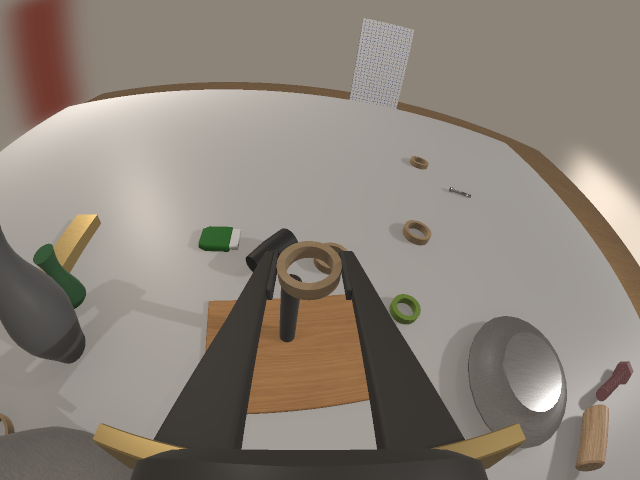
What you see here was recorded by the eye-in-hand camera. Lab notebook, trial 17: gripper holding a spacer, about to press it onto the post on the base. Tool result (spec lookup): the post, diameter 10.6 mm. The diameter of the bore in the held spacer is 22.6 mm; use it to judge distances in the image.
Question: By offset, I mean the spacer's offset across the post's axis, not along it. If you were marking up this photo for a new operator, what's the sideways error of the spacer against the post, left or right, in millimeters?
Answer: Right, 8 mm

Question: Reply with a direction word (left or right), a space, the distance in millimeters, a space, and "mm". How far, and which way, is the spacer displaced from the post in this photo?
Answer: right 8 mm

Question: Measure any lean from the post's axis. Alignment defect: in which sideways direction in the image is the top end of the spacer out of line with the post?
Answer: Left

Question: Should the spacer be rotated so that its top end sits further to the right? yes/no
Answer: yes

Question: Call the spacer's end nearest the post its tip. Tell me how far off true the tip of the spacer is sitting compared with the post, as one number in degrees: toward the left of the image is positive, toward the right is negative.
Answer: -5.9°
